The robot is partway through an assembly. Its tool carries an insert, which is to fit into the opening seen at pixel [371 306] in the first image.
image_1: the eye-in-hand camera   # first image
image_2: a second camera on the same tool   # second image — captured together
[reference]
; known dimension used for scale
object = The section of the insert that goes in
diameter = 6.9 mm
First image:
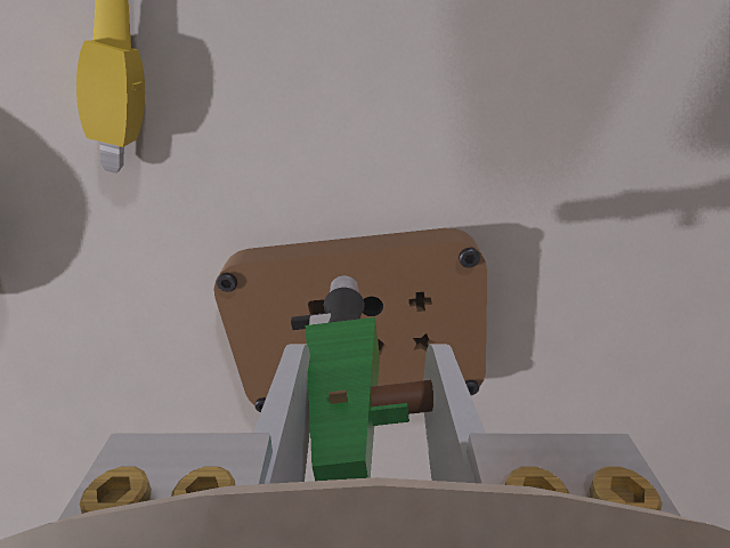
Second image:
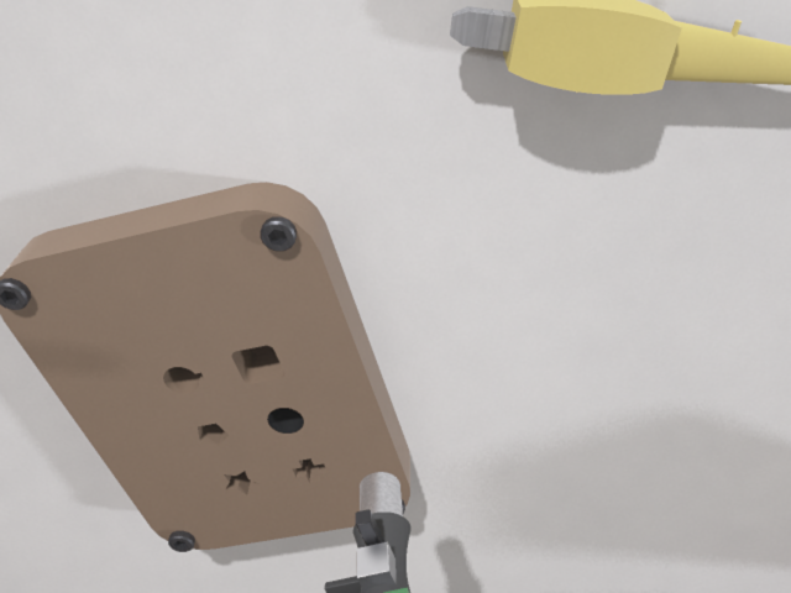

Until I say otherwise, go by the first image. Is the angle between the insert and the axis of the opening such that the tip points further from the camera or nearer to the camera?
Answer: further
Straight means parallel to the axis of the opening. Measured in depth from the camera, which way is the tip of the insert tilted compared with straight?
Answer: Away from the camera
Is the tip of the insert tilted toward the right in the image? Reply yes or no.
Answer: no
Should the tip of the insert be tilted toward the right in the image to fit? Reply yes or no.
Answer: yes
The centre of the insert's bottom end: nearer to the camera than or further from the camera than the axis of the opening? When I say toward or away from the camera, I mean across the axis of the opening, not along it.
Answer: nearer
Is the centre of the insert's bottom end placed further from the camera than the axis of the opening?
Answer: no
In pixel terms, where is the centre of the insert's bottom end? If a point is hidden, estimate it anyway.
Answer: [344, 287]
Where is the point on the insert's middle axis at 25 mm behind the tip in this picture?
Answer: [343, 344]
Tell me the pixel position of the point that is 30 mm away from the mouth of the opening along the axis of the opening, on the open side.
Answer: [372, 369]
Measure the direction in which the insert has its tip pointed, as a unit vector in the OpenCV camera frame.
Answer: [-0.03, -0.42, 0.91]
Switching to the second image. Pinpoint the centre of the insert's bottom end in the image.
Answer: [379, 484]
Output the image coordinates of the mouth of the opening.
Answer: [285, 420]
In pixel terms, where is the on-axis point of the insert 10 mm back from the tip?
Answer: [382, 535]
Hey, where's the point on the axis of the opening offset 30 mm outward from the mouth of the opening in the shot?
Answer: [261, 545]
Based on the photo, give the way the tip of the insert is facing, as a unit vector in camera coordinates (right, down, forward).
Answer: [-0.07, -0.59, 0.80]
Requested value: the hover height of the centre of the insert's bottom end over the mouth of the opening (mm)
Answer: 25.0
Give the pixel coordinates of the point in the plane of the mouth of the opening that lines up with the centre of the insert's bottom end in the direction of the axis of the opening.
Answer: [384, 384]
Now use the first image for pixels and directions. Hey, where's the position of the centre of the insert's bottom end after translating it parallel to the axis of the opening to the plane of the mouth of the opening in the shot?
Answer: [347, 244]
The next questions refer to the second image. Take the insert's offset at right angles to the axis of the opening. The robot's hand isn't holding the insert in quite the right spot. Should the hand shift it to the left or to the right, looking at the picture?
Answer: It should shift it to the left.
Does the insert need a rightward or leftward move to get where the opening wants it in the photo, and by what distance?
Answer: Leftward, 18.7 mm
